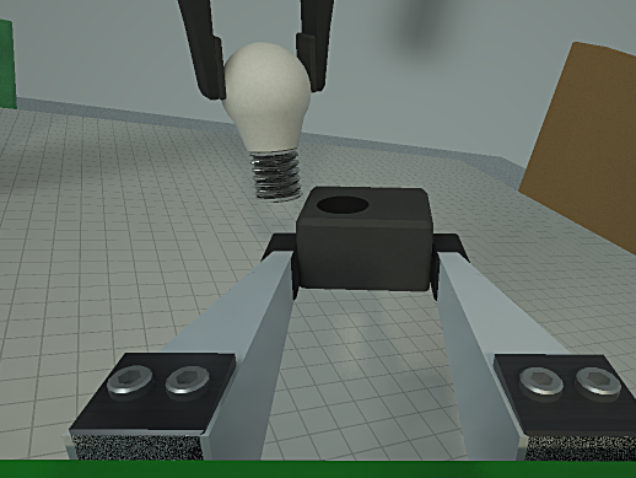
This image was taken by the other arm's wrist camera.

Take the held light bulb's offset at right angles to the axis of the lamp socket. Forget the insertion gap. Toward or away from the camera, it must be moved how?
Toward the camera

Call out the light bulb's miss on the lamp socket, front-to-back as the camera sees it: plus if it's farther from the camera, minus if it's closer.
+5.1 mm

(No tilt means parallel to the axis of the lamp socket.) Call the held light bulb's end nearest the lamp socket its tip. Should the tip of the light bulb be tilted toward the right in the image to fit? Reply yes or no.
no

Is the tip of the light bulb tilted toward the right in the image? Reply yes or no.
yes

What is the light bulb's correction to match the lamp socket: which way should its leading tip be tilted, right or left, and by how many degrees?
Left, 3 degrees

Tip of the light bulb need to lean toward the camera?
No

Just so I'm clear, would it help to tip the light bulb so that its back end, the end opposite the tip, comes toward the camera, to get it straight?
Yes

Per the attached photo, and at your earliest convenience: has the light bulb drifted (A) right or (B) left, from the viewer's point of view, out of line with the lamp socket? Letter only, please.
B
